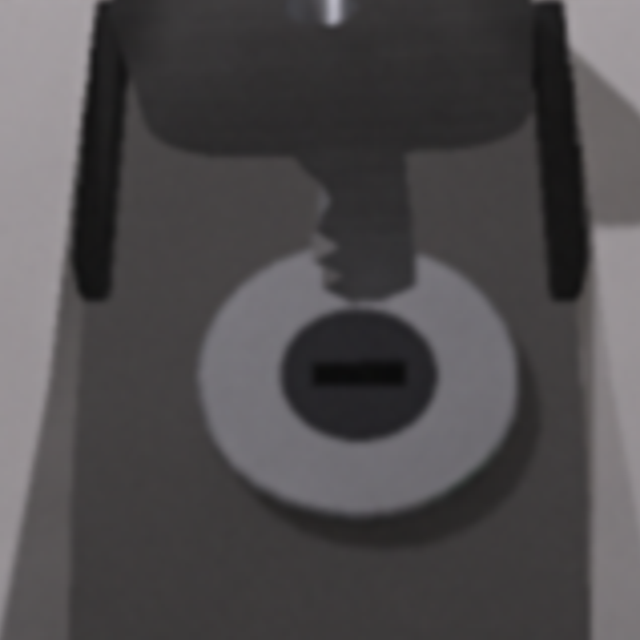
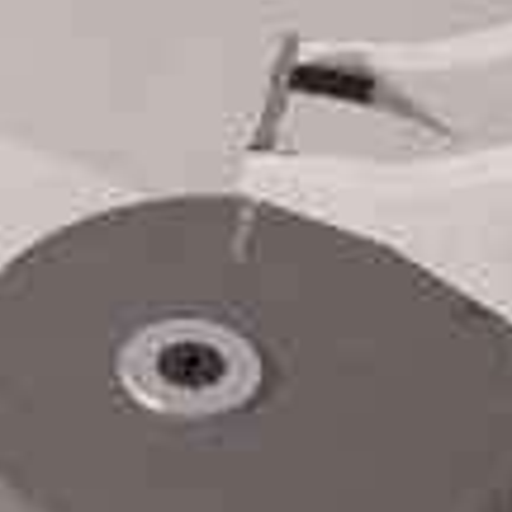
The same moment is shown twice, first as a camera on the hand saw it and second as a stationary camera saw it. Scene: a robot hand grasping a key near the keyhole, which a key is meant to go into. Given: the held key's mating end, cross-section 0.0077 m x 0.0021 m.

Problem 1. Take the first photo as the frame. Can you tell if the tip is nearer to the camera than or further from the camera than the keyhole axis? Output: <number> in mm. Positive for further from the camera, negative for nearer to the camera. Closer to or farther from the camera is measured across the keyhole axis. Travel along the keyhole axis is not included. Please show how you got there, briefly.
The first photo: tip at (365, 289), keyhole at (358, 373)
The second photo: tip at (235, 262), keyhole at (191, 365)
Let g be the gap along the axis, d the offset away from the first photo's camera, and s the offset to the right in the first photo
s ≈ 0.4 mm
In the first photo it looks 6.5 mm out along the axis: 0.43 g + 0.9 d = 6.5
In the second photo it looks 20.3 mm out along the axis: 0.74 g + 0.1 d + 0.66 s = 20.3
Solving: g = 27.9 mm, d = -6.1 mm
=> -6.1

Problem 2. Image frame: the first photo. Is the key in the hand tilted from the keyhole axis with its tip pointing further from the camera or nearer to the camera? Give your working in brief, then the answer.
If it were straight, the key would be seen about 28° from end-on
It's seen about 23° from end-on
Its top leans 28 - 23 = 5° nearer to the camera, so its tip points further from the camera
=> further
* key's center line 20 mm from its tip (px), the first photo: (348, 177)
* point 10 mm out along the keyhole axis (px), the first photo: (360, 324)
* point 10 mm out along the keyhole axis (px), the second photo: (195, 326)
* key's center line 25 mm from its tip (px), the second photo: (259, 167)
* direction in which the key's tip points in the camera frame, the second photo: [-0.07, 0.66, 0.75]
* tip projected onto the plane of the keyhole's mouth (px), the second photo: (222, 370)
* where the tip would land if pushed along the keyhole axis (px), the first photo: (361, 435)

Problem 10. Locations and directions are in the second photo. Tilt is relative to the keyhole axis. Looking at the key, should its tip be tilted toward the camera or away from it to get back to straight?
toward

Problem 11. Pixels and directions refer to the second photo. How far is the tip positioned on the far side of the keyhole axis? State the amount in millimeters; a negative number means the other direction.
-0.5
